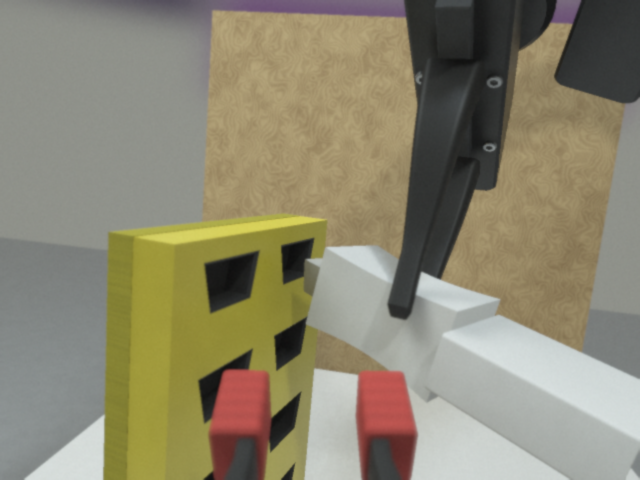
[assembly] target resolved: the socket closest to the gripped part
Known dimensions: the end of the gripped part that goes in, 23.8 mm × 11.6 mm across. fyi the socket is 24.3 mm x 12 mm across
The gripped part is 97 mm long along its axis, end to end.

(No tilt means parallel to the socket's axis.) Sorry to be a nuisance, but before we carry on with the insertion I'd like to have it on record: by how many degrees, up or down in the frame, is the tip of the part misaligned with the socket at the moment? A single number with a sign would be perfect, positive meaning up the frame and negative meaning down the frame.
+14°
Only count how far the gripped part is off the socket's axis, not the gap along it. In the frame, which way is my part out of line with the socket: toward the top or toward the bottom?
bottom
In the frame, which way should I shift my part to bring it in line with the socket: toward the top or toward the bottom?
top
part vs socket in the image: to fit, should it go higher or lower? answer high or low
high
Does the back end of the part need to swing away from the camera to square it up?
Yes
